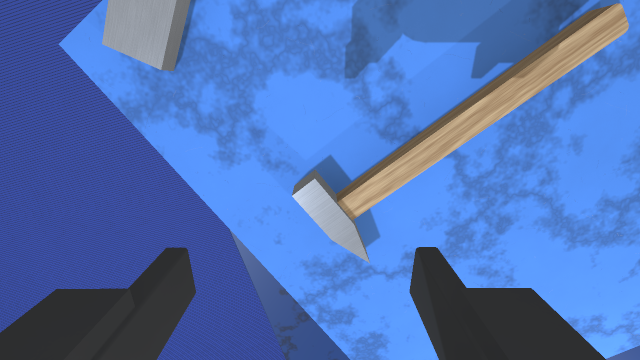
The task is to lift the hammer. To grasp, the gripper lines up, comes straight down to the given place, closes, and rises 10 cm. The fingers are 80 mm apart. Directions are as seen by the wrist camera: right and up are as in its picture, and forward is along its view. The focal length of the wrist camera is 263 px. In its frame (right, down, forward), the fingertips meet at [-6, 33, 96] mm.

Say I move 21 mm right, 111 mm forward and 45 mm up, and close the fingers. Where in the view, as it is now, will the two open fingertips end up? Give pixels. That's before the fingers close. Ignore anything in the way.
[287, 164] and [389, 164]

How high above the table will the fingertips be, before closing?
11 mm

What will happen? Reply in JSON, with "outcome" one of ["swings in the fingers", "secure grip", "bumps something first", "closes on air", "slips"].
{"outcome": "bumps something first"}

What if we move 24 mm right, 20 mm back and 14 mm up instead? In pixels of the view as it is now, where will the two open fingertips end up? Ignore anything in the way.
[241, 243] and [514, 242]

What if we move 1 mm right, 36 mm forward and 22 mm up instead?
[230, 202] and [388, 202]

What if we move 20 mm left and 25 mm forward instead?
[175, 251] and [348, 251]

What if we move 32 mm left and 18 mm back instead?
[56, 290] and [325, 289]

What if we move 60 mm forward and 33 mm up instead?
[241, 180] and [376, 180]

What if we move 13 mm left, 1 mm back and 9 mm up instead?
[155, 247] and [376, 246]
